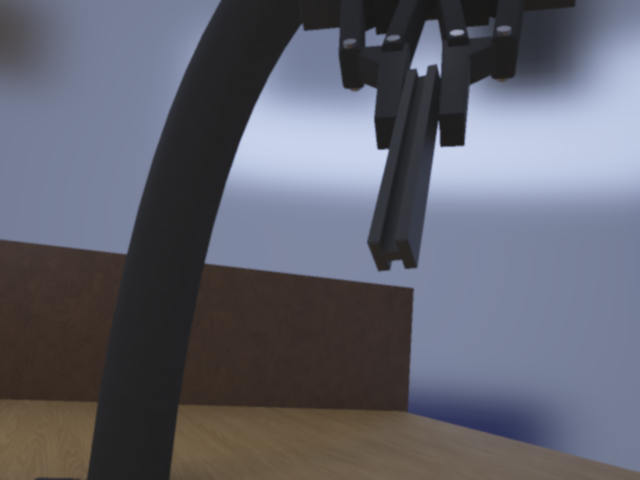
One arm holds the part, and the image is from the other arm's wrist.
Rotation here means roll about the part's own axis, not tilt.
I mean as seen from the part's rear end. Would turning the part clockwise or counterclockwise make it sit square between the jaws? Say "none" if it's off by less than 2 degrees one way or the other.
Counterclockwise
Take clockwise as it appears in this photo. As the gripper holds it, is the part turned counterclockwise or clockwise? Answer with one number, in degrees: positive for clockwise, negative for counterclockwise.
-10
